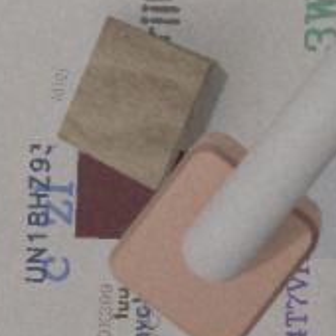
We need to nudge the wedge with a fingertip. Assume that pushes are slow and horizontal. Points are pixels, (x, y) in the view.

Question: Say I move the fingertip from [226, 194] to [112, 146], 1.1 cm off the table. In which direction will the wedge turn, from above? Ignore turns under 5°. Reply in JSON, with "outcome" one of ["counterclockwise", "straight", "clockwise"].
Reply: {"outcome": "clockwise"}
